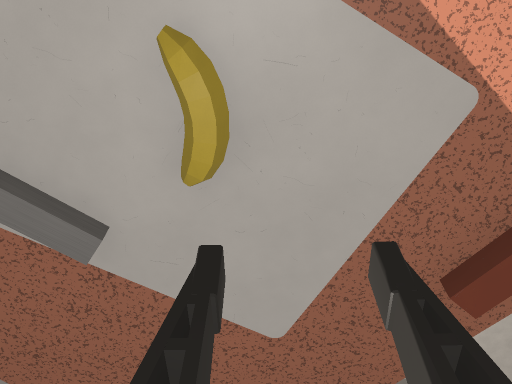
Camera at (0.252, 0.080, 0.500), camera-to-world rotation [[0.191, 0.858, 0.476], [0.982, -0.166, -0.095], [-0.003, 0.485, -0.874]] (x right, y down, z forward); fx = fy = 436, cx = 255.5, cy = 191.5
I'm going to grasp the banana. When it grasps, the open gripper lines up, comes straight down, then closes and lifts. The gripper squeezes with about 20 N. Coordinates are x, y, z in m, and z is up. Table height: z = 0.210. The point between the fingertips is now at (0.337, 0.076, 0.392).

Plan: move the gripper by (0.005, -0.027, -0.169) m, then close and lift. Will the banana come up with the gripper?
No
